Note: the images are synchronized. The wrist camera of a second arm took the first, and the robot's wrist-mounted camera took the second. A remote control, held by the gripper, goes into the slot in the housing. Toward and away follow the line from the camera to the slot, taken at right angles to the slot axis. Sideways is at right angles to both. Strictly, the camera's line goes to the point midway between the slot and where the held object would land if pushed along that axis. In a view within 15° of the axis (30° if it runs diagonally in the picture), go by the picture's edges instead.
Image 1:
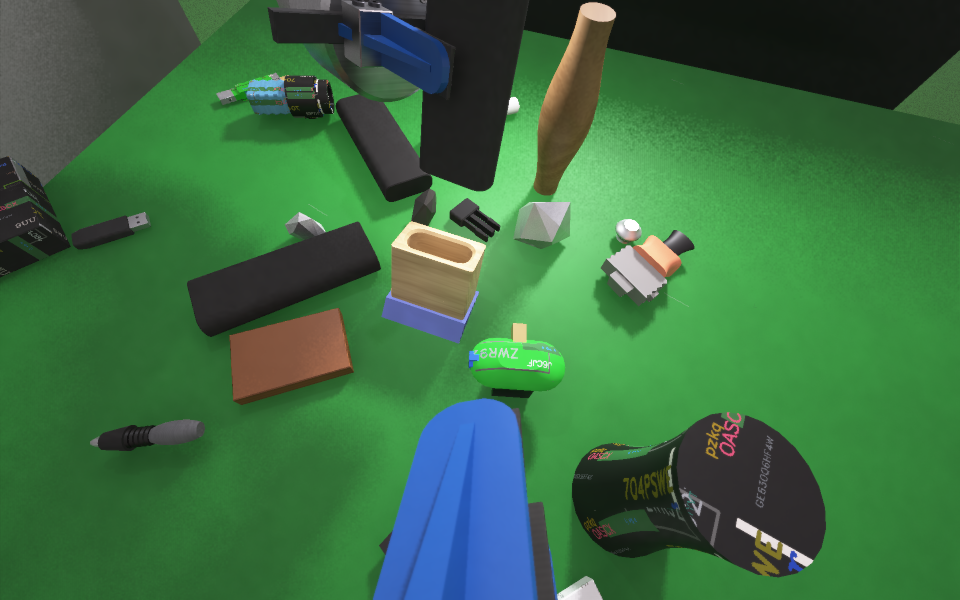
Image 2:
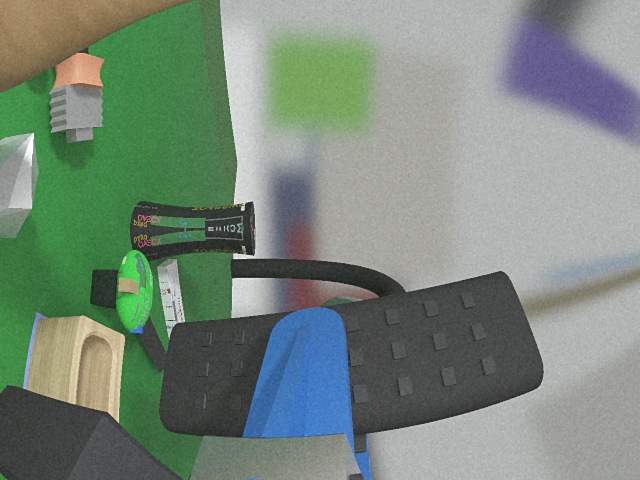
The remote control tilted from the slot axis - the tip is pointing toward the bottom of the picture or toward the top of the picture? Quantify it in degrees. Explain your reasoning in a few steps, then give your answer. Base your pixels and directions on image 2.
Tip at (178, 377)
50 mm back along its center line: (311, 372)
If it were straight, that would be at (310, 370)
The difference has a component of 1.8 px toward the bottom of the picture
At about 3.1 px/mm, that's 1.8 / 3.1 = 0.6 mm
Its rear end leans asin(0.6 / 50) = 1° that way, so its tip points toward the top of the picture
Answer: up, 1°

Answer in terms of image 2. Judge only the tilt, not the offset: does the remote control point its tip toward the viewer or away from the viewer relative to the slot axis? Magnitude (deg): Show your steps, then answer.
Tip at (178, 377)
50 mm back along its center line: (311, 372)
If it were straight, that would be at (310, 370)
The difference has a component of 0.5 px away from the viewer
At about 0.69 px/mm, that's 0.5 / 0.69 = 0.7 mm
Its rear end leans asin(0.7 / 50) = 1° that way, so its tip points toward the viewer
Answer: toward, 1°

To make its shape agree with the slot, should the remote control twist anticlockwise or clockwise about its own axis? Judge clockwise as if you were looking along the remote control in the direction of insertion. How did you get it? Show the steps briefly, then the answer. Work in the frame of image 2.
Across its tip, its midline runs from (172, 430) to (185, 327)
Matched to the slot, that would run from (177, 431) to (181, 325)
So it's rolled about 8° clockwise
Answer: anticlockwise

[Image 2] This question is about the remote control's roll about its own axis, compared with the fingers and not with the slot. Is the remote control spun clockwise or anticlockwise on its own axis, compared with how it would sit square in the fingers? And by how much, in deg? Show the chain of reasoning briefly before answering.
Across its tip, its midline runs from (172, 430) to (185, 327)
Square in the fingers, that would run from (157, 421) to (196, 341)
So it's rolled about 26° anticlockwise
Answer: anticlockwise, 26°

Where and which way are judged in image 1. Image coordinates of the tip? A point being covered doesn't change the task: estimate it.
(456, 175)

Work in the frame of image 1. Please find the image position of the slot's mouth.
(440, 245)

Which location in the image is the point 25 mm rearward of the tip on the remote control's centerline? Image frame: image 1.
(461, 130)

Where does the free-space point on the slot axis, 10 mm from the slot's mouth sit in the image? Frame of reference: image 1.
(441, 232)

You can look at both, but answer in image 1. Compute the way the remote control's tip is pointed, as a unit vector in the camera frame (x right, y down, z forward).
[-0.15, 0.69, 0.71]

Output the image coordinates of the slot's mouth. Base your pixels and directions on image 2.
(97, 381)

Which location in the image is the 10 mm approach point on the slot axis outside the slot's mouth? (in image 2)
(110, 382)

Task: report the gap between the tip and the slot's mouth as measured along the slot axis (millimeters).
49.9 mm

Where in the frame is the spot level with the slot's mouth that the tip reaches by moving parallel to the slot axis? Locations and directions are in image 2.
(96, 372)

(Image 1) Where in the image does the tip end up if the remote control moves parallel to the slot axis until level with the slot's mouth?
(446, 246)

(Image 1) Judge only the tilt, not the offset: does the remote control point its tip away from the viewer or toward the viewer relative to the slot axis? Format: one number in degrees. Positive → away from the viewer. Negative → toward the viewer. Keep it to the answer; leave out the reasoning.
1
